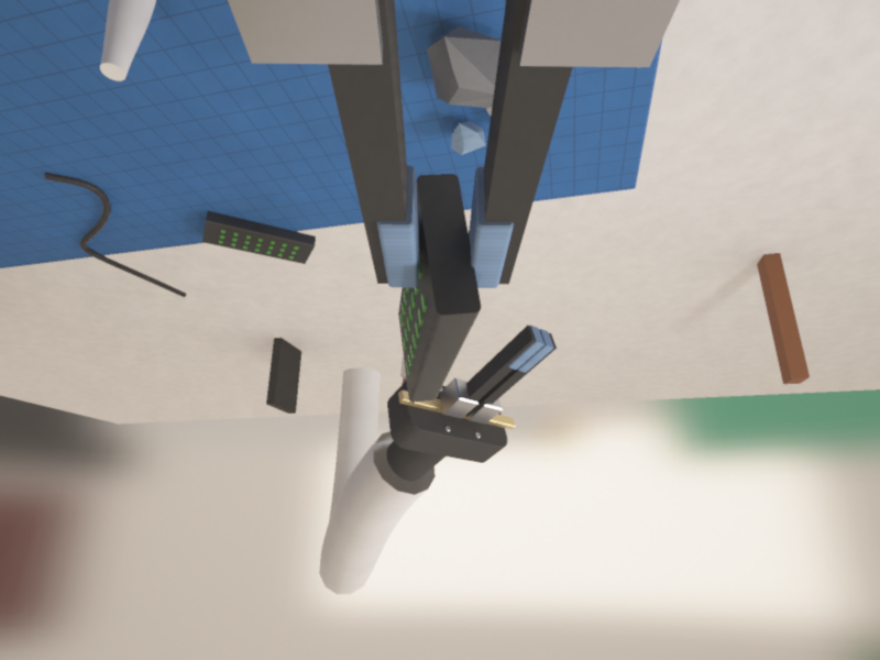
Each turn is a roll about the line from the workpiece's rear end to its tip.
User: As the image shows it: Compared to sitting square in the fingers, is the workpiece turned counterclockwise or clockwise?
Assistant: Counterclockwise
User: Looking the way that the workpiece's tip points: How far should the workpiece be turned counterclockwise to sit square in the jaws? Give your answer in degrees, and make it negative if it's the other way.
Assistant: -8
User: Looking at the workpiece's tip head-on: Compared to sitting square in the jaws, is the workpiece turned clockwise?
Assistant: Yes
